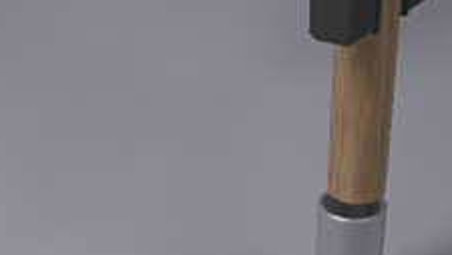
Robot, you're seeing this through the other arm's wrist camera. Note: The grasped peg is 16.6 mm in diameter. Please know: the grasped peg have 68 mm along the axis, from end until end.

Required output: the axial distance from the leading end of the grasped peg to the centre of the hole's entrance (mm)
6 mm

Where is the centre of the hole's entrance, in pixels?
(352, 202)

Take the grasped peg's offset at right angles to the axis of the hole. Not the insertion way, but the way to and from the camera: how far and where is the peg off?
3 mm too close to the camera

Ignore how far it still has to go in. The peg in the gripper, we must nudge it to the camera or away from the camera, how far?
Away from the camera, 3 mm.

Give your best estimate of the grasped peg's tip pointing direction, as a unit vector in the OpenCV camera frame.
[-0.01, 0.82, 0.58]

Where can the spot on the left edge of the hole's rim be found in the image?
(323, 200)

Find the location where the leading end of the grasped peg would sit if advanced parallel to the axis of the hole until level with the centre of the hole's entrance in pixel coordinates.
(355, 207)

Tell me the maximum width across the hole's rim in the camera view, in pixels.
58 px

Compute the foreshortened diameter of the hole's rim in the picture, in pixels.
29 px

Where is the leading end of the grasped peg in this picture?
(356, 188)

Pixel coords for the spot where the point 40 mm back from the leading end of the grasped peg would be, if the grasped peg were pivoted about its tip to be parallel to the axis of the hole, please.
(364, 55)
